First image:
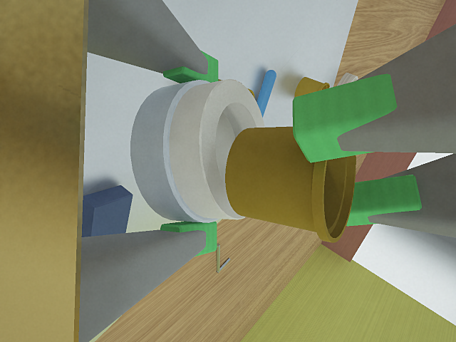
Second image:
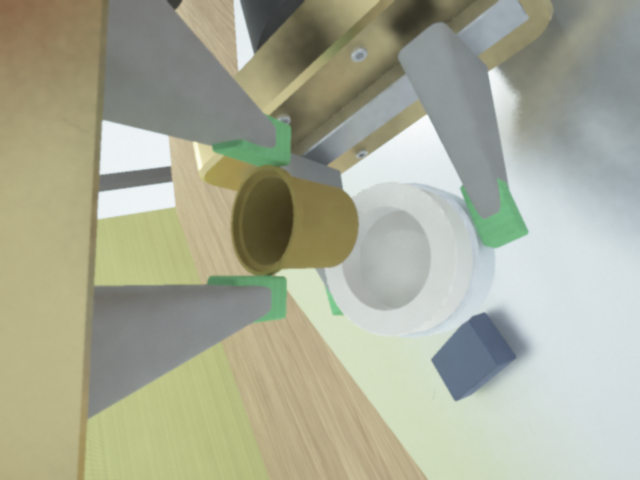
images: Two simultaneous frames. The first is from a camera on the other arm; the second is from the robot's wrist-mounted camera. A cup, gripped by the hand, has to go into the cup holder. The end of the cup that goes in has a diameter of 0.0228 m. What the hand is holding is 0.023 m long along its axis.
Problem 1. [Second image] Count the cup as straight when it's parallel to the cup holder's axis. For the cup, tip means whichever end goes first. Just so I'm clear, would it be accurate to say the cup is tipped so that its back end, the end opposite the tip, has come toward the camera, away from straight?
No
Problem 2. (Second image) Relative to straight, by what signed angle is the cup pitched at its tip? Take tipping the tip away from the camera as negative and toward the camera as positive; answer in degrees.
+6.6°
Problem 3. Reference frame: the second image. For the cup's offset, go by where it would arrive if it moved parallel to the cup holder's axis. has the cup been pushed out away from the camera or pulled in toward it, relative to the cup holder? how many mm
pushed out away from the camera, 12.9 mm
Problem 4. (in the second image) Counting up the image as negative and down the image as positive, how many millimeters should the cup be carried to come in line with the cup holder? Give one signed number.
+7.1 mm
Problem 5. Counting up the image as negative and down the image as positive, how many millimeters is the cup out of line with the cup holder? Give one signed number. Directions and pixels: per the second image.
-7.1 mm
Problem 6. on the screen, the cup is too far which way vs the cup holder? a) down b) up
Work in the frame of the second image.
b
